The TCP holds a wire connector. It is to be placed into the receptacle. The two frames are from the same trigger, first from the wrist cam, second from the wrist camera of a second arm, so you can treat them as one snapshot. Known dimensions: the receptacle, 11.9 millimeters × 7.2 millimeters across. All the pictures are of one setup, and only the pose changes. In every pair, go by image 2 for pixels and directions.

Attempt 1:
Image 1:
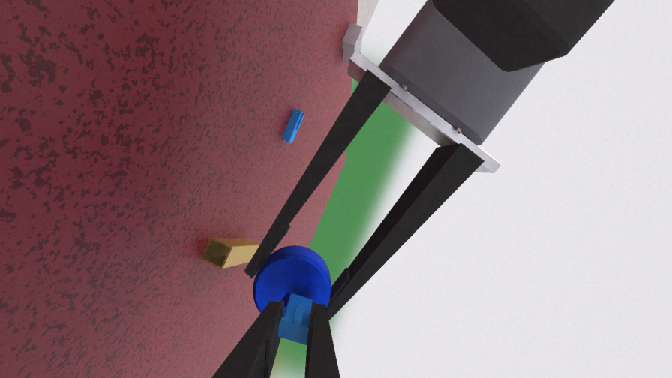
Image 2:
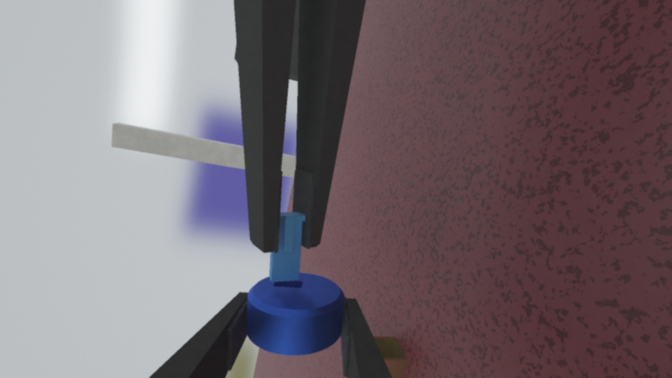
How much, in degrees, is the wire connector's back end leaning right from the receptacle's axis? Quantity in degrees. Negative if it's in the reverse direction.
0
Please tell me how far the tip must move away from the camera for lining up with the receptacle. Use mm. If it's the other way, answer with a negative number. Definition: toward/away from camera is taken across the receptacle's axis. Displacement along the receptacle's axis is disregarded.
4
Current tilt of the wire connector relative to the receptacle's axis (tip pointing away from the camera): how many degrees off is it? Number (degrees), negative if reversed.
1
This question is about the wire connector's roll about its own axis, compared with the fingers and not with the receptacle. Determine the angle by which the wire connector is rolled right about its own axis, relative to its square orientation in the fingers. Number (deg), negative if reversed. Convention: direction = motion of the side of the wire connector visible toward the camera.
-15
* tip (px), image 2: (284, 278)
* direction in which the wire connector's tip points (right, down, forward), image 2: [-0.07, 0.99, 0.10]

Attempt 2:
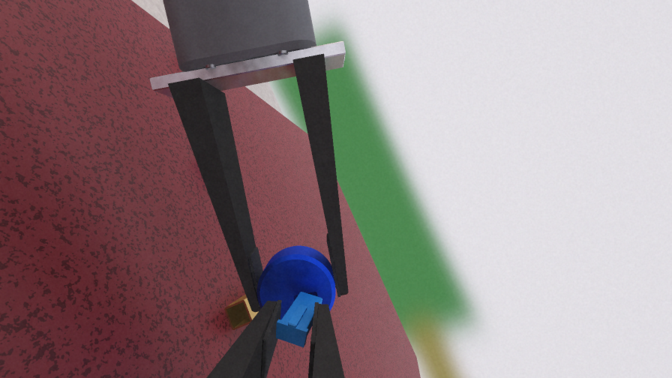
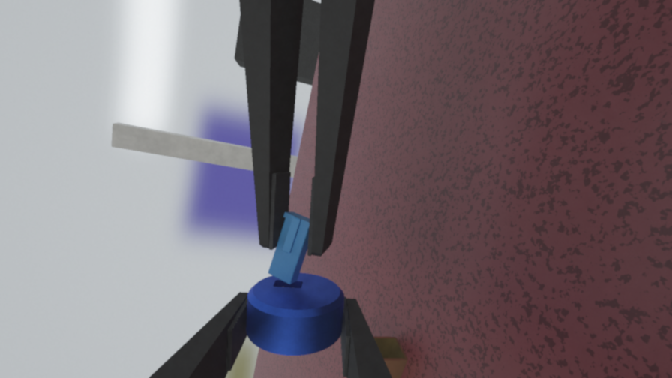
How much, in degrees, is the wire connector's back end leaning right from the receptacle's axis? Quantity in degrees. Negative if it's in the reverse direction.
14
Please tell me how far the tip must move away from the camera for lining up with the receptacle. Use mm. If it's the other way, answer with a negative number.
1
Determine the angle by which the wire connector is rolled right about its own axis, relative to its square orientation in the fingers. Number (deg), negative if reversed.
-7
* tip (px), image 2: (282, 276)
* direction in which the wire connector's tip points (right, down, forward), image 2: [-0.32, 0.94, 0.08]
